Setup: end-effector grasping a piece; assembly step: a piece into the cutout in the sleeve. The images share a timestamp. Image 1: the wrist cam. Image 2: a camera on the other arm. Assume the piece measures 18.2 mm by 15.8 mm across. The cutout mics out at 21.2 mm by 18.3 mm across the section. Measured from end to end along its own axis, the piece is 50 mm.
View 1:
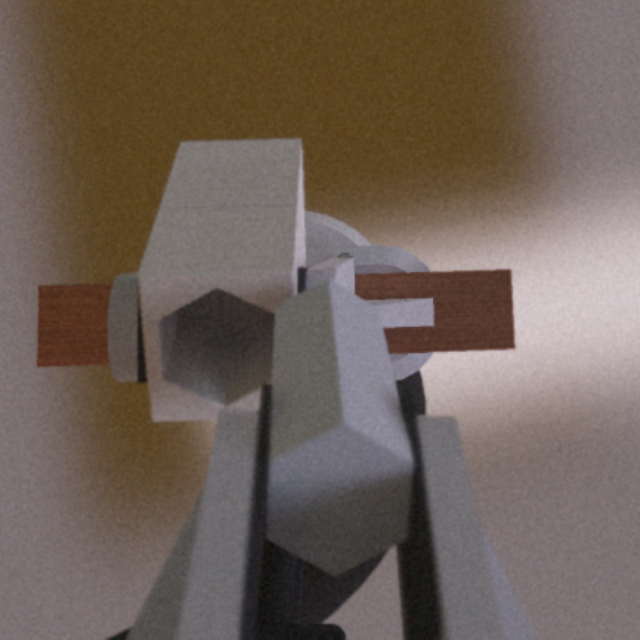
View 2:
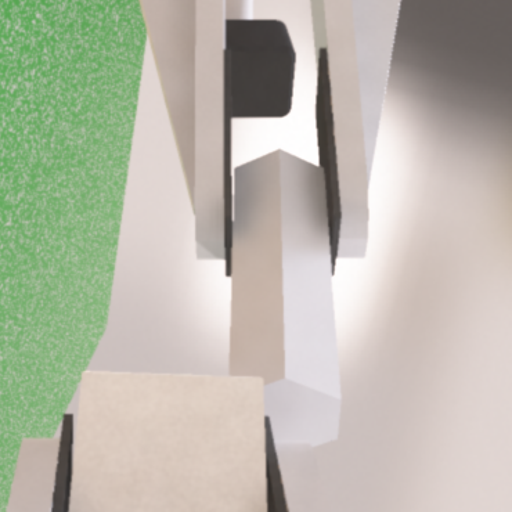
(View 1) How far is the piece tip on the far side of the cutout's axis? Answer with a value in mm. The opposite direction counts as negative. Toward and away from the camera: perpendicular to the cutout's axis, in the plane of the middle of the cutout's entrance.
-4.6
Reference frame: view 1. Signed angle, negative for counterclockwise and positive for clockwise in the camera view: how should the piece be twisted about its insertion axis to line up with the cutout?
-5°
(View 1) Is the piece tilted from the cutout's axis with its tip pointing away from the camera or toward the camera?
Away
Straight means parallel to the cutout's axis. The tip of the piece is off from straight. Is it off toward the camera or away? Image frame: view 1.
away
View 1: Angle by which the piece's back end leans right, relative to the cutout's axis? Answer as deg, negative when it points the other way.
1
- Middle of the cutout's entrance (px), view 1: [220, 348]
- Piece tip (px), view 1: [325, 335]
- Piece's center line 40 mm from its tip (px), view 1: [336, 459]
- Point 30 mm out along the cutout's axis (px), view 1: [200, 474]
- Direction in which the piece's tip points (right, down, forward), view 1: [-0.10, -0.17, 0.98]
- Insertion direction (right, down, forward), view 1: [-0.07, -0.35, 0.94]
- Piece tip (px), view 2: [283, 418]
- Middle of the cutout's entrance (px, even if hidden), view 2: [169, 418]
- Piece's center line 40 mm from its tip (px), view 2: [279, 225]
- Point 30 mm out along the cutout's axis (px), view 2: [175, 240]
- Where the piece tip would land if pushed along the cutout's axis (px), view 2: [284, 430]
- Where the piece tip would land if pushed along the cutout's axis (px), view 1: [325, 329]
